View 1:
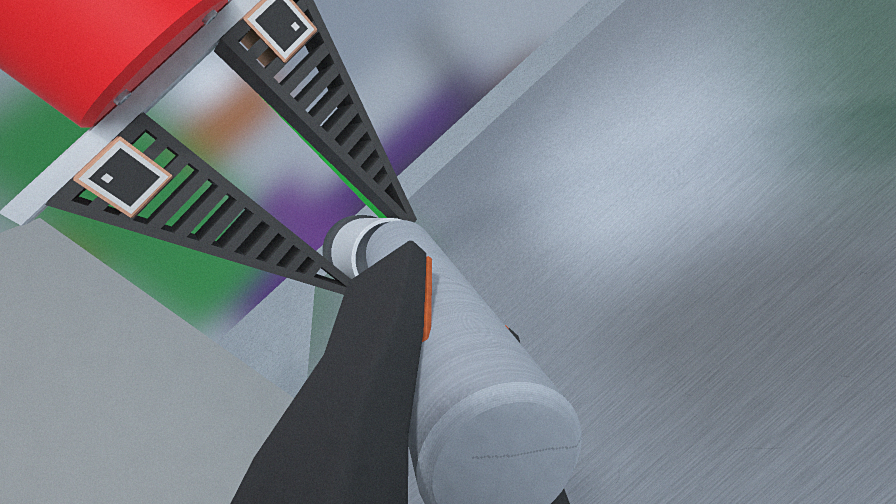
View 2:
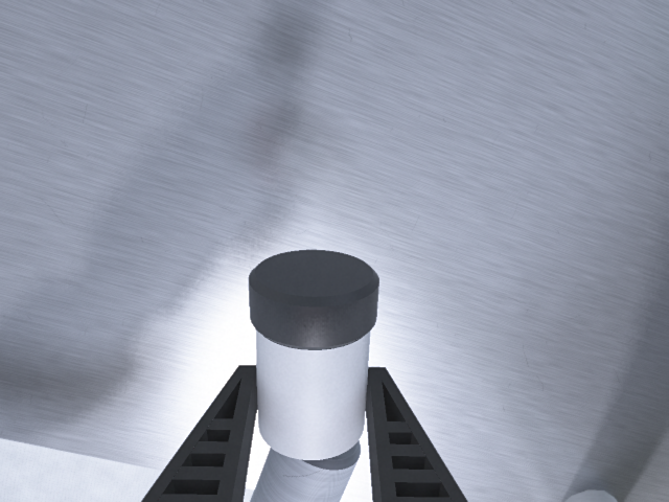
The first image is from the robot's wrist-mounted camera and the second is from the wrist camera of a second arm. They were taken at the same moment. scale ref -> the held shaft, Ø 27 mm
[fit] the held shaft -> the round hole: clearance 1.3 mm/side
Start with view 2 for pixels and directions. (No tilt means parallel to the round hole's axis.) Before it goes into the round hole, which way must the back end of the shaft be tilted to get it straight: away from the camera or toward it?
The back end must be tilted 2° away from the camera.

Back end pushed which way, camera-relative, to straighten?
Away from the camera.

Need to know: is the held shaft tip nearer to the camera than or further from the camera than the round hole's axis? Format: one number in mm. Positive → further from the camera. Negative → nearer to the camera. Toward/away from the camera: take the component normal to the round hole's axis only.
0.0

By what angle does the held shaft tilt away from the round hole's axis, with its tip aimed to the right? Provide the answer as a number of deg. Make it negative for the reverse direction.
17

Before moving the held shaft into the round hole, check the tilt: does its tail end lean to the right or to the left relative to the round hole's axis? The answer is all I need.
Left
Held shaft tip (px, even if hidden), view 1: (399, 252)
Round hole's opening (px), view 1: (391, 258)
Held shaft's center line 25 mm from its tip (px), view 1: (409, 272)
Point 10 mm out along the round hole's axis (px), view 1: (400, 260)
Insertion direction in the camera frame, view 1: [-0.46, -0.07, 0.89]
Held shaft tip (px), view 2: (322, 431)
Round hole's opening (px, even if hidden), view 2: (311, 421)
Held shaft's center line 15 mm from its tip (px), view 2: (307, 468)
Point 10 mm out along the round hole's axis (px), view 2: (311, 447)
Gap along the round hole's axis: 3.6 mm
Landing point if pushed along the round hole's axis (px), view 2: (322, 422)
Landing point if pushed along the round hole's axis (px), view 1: (396, 251)
